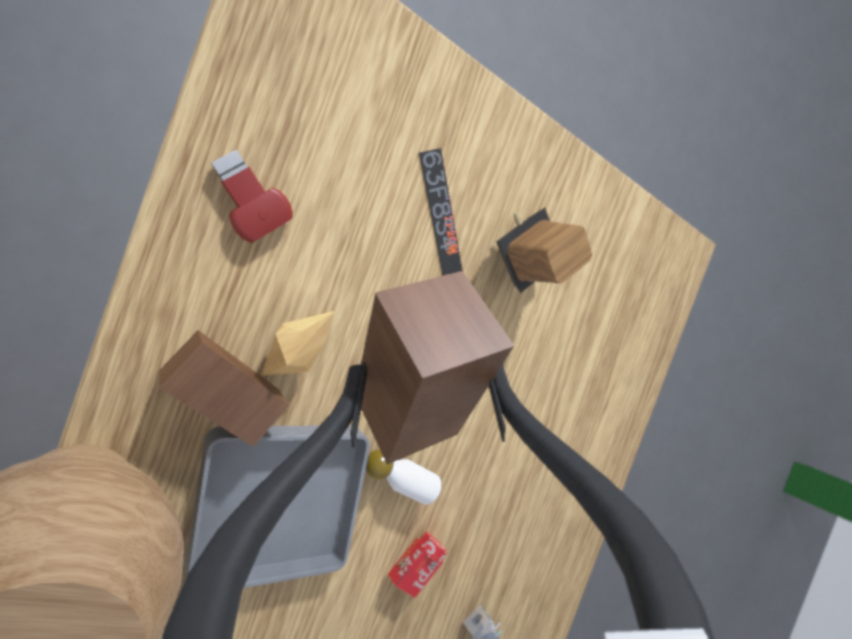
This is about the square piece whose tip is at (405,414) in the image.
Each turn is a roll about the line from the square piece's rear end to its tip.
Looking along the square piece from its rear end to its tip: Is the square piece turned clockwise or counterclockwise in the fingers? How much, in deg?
26° counterclockwise
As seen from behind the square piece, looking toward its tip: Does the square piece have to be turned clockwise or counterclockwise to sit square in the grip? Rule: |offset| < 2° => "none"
Clockwise
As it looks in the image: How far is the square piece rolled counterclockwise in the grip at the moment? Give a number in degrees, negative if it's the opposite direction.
26
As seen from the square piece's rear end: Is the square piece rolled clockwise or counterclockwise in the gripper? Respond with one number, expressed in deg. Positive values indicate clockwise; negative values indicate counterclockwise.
-26
